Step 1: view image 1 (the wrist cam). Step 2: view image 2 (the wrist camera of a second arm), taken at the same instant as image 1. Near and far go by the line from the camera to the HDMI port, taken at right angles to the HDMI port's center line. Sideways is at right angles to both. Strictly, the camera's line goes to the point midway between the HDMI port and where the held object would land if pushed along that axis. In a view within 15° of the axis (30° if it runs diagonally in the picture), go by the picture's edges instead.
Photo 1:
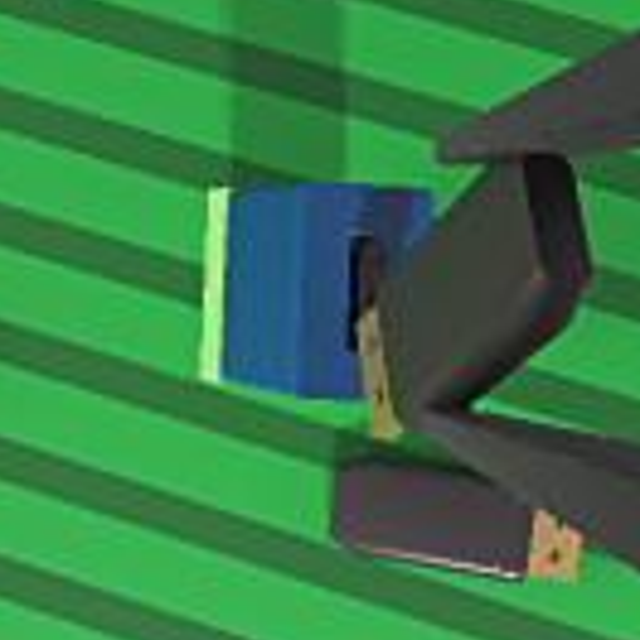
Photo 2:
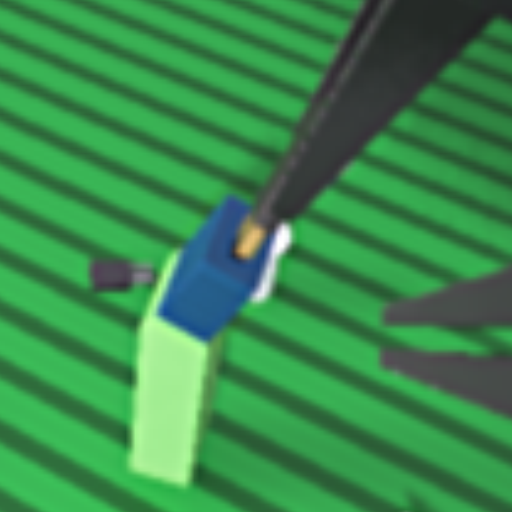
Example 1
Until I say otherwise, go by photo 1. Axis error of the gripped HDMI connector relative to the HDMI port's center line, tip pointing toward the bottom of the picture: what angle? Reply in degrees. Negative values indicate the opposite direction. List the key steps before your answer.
Tip at (381, 382)
30 mm back along its center line: (489, 279)
If it were straight, that would be at (508, 405)
The difference has a component of 122.7 px toward the top of the picture
At about 10.09 px/mm, that's 122.7 / 10.09 = 12.2 mm
Its tail end leans asin(12.2 / 30) = 24° that way, so its tip points toward the bottom of the picture
Answer: 24
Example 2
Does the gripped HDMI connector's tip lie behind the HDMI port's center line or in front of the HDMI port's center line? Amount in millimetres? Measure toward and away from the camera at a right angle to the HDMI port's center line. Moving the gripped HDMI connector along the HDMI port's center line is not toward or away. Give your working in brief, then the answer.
Photo 1: tip at (381, 382), HDMI port at (366, 292)
Photo 2: tip at (245, 246), HDMI port at (243, 241)
Let g be the gap along the axis, d the offset away from photo 1's camera, and s the offset downward in photo 1
s ≈ 10.4 mm
In photo 1 it looks 2.2 mm out along the axis: 0.4 g + 0.91 d - 0.06 s = 2.2
In photo 2 it looks -0.4 mm out along the axis: 0.72 g + 0.14 d - 0.68 s = -0.4
Solving: g = 9.5 mm, d = -1.1 mm
Answer: in front, 1.1 mm
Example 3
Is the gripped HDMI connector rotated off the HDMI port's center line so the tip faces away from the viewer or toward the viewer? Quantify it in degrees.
away, 4°
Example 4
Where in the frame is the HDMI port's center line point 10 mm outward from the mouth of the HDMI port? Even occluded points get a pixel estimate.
(401, 294)
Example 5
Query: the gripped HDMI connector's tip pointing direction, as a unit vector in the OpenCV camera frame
[-0.23, 0.43, 0.87]
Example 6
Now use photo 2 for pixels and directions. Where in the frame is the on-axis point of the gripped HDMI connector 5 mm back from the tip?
(255, 230)
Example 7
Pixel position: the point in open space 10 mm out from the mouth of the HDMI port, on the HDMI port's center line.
(262, 221)
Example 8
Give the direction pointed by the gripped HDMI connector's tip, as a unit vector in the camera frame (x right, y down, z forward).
[-0.48, 0.77, 0.42]
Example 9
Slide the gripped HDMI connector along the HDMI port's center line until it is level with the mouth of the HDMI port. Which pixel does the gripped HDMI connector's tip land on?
(227, 265)
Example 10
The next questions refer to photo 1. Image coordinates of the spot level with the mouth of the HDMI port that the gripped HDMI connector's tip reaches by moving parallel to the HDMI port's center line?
(349, 376)
